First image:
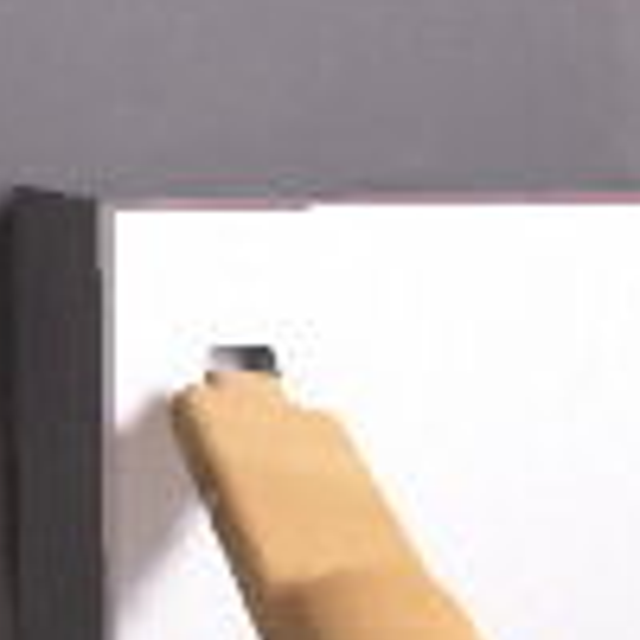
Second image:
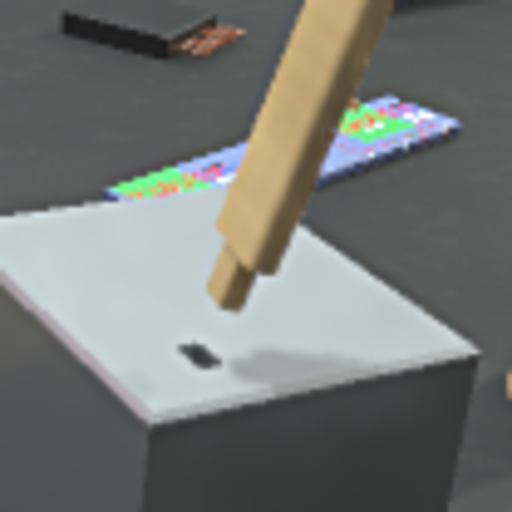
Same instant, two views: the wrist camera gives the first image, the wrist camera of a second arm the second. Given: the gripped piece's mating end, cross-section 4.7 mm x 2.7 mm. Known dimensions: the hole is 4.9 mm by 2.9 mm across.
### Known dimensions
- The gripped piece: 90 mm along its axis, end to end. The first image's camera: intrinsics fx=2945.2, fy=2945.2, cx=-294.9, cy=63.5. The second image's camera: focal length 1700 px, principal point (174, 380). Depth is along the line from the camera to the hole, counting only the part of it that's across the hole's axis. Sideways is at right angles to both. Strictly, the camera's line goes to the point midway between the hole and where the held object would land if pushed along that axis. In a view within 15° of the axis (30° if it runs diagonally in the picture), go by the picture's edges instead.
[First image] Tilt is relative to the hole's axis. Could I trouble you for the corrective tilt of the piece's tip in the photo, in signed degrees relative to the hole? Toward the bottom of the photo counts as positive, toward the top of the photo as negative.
+15°
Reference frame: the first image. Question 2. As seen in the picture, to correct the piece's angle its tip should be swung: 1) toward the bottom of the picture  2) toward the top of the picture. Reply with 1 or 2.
1
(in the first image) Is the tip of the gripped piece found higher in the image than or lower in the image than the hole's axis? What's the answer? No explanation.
lower
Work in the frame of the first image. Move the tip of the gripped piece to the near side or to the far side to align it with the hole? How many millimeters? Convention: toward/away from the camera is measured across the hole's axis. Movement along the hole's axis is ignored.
far side, 1.6 mm
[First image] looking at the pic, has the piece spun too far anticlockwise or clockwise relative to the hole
clockwise
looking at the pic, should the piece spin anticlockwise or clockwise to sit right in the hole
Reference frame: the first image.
anticlockwise
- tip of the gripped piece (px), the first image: (239, 390)
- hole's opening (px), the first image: (240, 368)
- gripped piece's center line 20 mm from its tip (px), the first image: (306, 526)
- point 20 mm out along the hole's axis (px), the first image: (340, 406)
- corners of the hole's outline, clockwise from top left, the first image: (201, 346), (279, 344), (280, 391), (201, 393)
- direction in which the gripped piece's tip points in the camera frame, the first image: [0.00, -0.25, 0.97]
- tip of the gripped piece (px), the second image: (223, 300)
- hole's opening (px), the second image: (199, 355)
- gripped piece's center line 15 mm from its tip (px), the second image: (284, 155)
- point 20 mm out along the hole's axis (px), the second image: (222, 160)
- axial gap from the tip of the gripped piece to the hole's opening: 6.8 mm
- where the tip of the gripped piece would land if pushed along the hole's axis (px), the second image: (215, 364)
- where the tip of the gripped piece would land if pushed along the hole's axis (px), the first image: (209, 378)
